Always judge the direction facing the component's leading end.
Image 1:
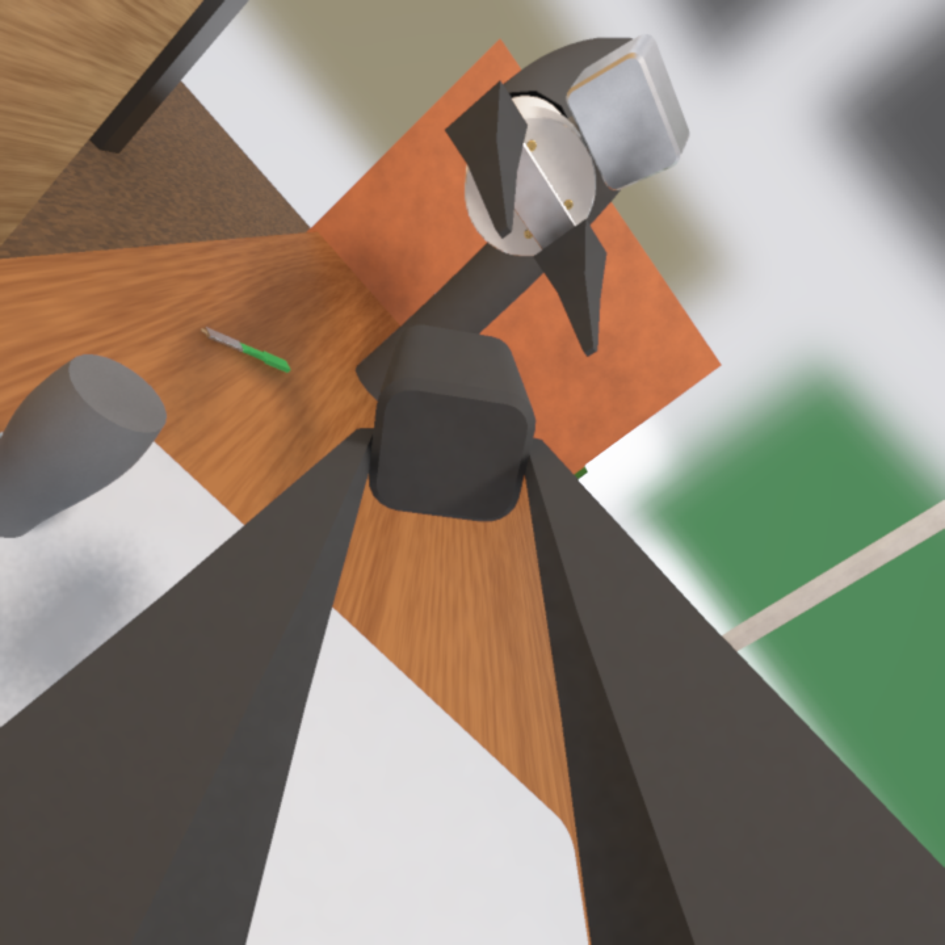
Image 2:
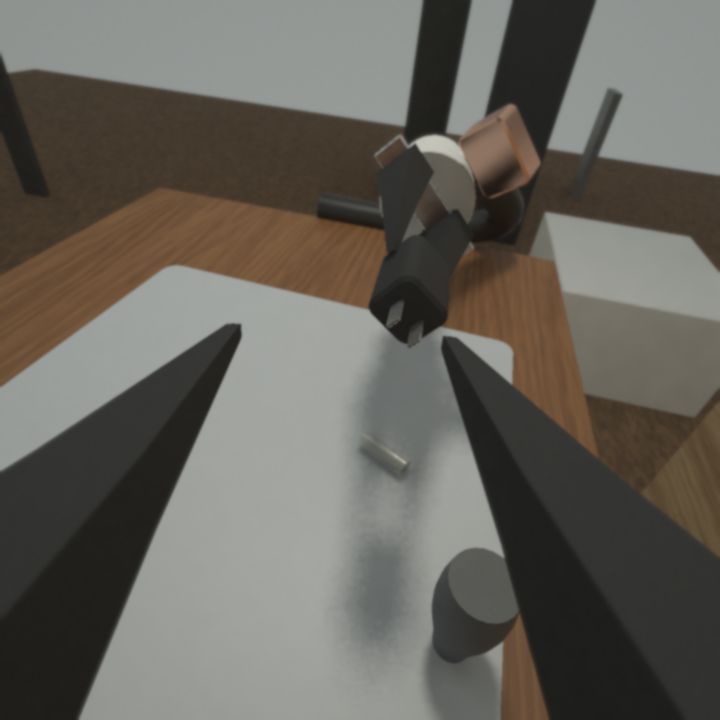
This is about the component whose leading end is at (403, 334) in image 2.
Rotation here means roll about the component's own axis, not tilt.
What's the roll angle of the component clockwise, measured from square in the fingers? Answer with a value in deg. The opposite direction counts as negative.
-5.9
